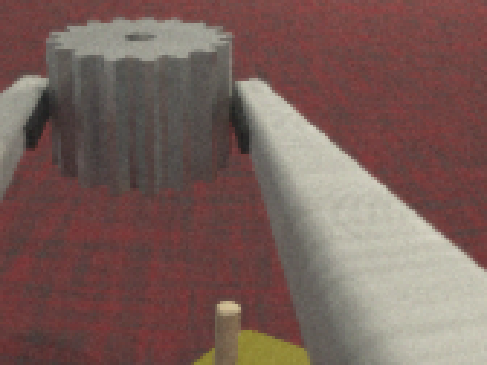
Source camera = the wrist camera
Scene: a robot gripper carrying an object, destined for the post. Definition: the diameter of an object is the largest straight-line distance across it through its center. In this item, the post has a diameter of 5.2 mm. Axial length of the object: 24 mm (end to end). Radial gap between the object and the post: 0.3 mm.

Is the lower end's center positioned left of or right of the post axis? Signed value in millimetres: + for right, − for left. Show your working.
Lower end at (142, 157), post at (227, 306)
Gap along the axis ≈ 38.1 mm
Pushed straight on, it lands at (144, 316)
Its miss has a component of 82.8 px left
Scale that way ≈ 4.78 px/mm
Offset = 82.8 / 4.78 = 17.3 mm
=> -17.3

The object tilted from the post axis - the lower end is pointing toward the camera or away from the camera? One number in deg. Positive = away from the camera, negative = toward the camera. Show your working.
If it were straight, the object would be seen about 67° from end-on
It's seen about 67° from end-on
Its tail end leans 67 - 67 = 0°
=> 0

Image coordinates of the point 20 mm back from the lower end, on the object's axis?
(140, 56)

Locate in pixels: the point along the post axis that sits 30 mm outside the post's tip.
(232, 186)

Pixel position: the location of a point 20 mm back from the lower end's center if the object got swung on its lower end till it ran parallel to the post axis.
(141, 56)

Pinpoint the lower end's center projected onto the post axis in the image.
(233, 149)
